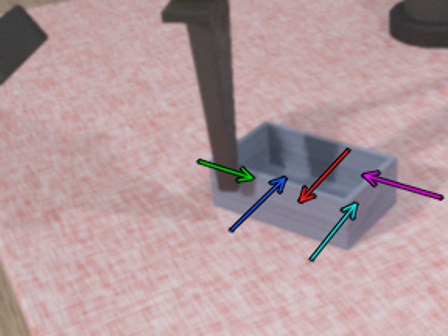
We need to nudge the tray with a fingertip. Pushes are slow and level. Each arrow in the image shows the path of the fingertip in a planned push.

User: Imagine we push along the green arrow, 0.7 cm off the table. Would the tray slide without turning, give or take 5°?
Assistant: Yes.

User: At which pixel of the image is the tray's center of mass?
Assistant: (304, 187)

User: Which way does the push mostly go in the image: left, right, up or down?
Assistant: right

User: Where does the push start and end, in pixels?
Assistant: From (199, 161) to (251, 178)
